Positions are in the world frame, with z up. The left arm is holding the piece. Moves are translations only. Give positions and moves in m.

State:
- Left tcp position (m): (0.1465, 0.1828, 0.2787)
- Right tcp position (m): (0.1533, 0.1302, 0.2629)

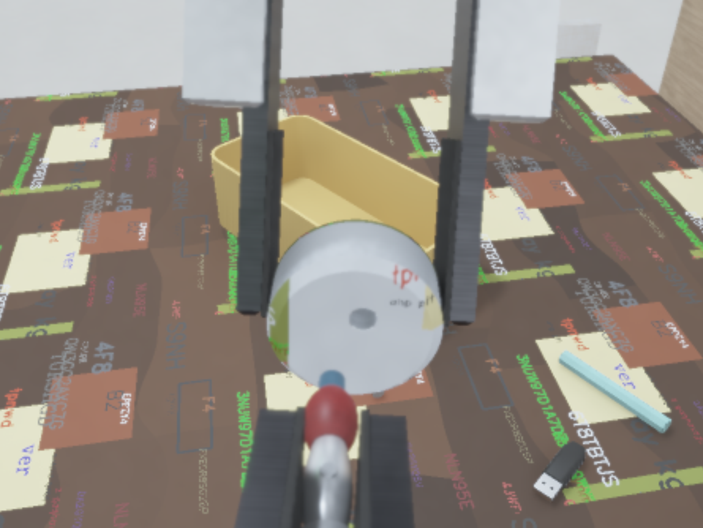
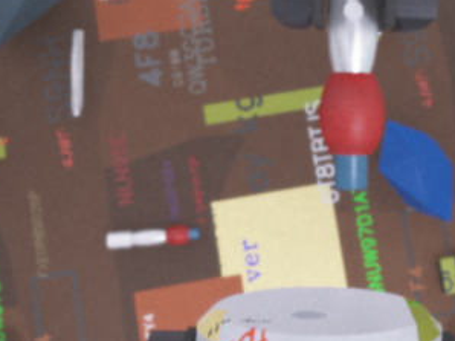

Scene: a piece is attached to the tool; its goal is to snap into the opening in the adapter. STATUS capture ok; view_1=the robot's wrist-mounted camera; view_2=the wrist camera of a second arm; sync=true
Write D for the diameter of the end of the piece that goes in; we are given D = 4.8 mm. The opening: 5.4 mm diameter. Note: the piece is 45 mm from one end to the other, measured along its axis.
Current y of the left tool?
0.1828
